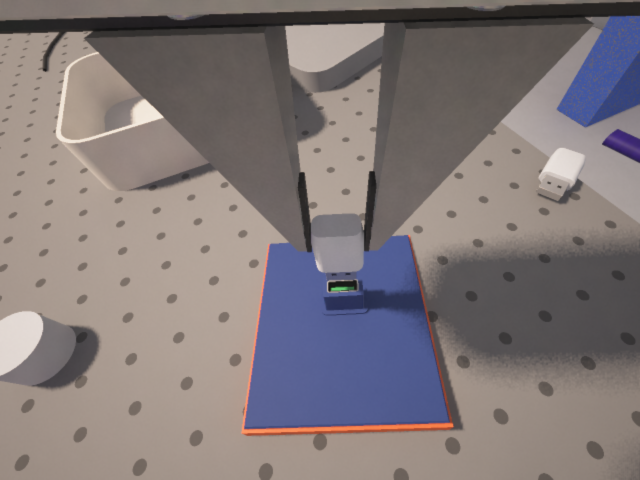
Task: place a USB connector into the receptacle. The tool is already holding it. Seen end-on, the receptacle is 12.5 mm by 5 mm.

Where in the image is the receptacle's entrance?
[342, 285]
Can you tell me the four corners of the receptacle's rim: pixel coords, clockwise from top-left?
[328, 281], [356, 280], [357, 290], [328, 291]
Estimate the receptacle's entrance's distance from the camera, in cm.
13.1 cm
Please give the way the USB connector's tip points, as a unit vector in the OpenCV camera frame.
[0.07, 0.52, 0.85]
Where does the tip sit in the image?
[341, 275]
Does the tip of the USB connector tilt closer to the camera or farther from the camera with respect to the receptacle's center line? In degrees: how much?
farther, 7 deg
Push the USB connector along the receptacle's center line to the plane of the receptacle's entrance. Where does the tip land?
[342, 285]
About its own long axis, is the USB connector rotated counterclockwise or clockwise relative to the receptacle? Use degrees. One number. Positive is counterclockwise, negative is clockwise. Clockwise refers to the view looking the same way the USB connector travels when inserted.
-1
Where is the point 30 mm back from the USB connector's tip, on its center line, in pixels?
[337, 235]
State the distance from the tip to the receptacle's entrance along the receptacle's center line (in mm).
8.6 mm
